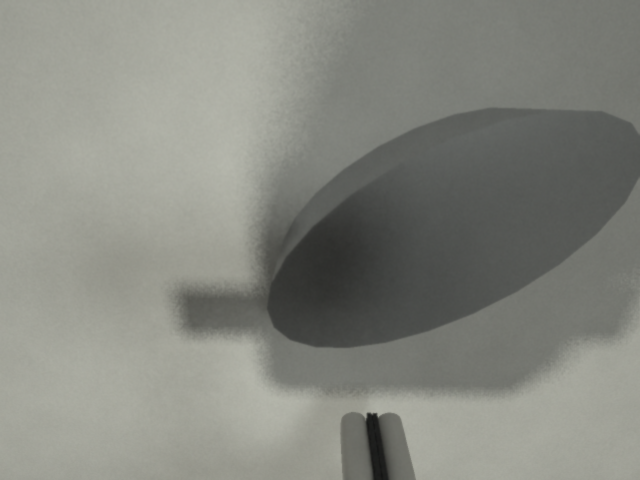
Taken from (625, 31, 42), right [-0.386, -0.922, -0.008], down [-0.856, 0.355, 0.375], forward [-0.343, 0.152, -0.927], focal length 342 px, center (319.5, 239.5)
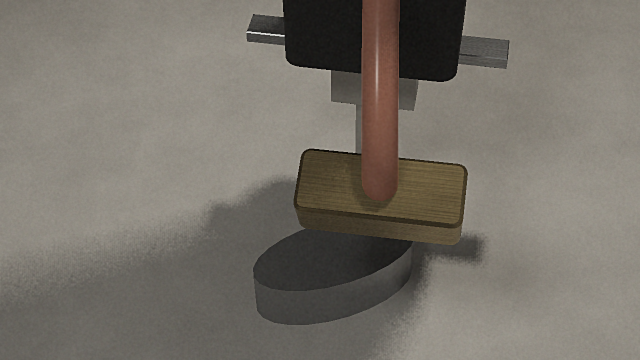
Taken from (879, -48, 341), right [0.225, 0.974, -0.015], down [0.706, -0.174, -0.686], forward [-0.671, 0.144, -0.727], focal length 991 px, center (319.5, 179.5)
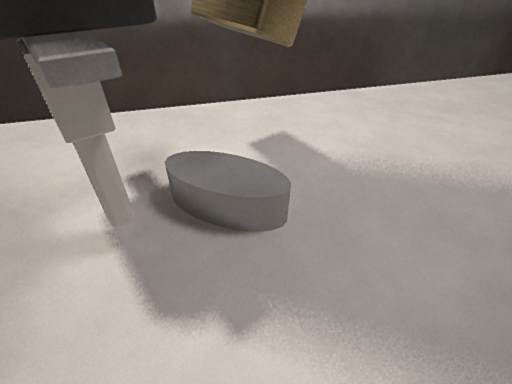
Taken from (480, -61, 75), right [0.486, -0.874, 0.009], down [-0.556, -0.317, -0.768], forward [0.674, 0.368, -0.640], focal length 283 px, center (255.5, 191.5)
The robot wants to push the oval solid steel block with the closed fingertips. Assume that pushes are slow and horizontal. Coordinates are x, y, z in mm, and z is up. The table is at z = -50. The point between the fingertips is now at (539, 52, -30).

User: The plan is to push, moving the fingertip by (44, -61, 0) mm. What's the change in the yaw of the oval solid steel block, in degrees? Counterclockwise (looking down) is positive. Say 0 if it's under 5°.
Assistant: 16
